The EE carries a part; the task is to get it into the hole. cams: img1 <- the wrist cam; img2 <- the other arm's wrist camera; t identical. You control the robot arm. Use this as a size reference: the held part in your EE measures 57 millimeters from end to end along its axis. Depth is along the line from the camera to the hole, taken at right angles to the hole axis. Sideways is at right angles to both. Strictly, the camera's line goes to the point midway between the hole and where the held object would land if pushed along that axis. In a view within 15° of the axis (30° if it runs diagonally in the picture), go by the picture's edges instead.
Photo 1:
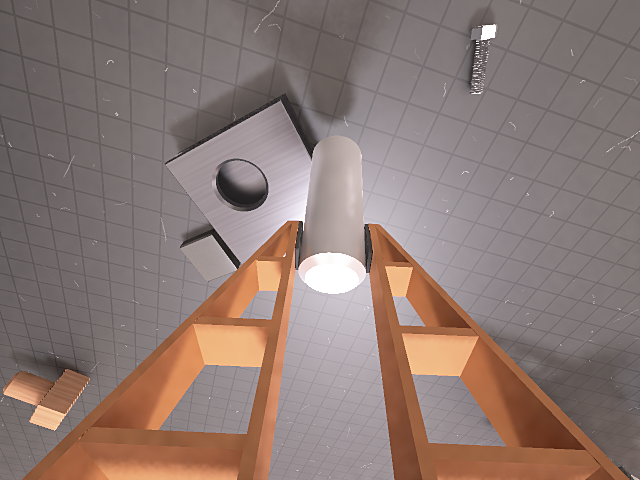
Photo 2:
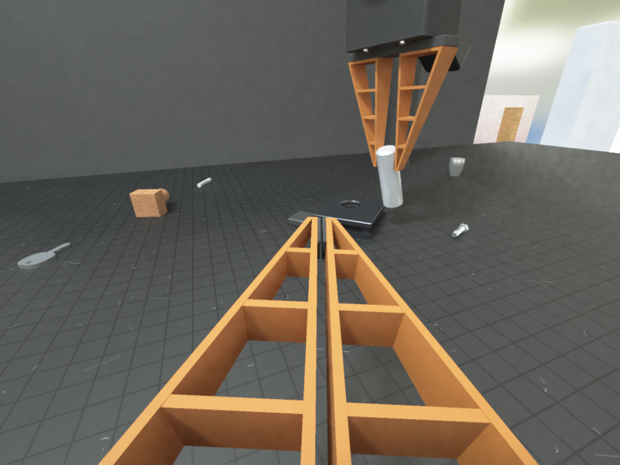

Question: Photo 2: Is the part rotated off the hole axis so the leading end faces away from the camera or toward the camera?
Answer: away
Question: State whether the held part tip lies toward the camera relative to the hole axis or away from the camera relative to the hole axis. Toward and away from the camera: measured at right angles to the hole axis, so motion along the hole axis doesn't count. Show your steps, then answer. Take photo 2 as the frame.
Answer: Photo 2: leading end at (393, 204), hole at (351, 203)
Photo 1: leading end at (336, 154), hole at (240, 186)
Let g be the gap along the axis, d the offset away from photo 2's camera, and s the offset to the right in photo 2
s ≈ 42.0 mm
In photo 2 it looks 1.0 mm out along the axis: 0.95 g + 0.32 d - 0.02 s = 1.0
In photo 1 it looks 24.2 mm across the axis (right is positive): -0.96 d + 0.27 s = 24.2
Solving: g = 6.4 mm, d = -13.4 mm
Answer: toward
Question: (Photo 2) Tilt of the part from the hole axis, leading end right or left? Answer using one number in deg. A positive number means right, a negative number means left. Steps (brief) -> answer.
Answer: Leading end at (393, 204)
50 mm back along its center line: (387, 156)
If it were straight, that would be at (399, 151)
The difference has a component of 12.6 px left
At about 1.16 px/mm, that's 12.6 / 1.16 = 10.9 mm
Its tail end leans asin(10.9 / 50) = 13° that way, so its leading end points right
Answer: 13
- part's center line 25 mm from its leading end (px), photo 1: (335, 198)
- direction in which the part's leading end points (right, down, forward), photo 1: [0.06, -0.76, 0.64]
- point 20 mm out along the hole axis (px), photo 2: (352, 185)
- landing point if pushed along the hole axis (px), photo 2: (392, 210)
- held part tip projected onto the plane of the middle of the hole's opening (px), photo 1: (336, 148)
